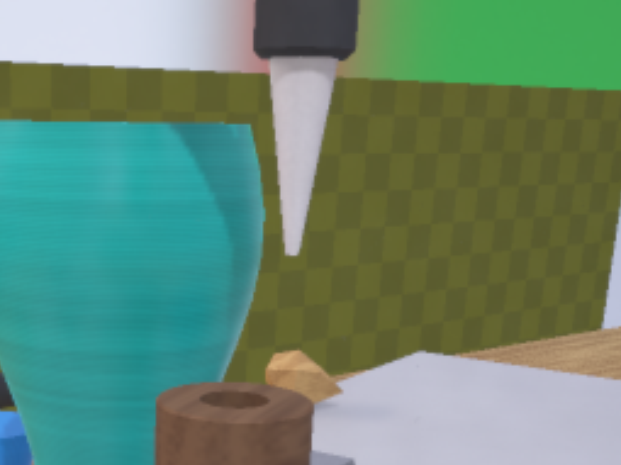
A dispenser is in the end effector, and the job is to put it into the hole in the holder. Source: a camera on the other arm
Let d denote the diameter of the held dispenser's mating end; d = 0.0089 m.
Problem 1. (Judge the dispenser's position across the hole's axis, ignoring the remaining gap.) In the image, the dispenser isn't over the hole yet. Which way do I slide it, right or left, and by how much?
Left, 7 mm
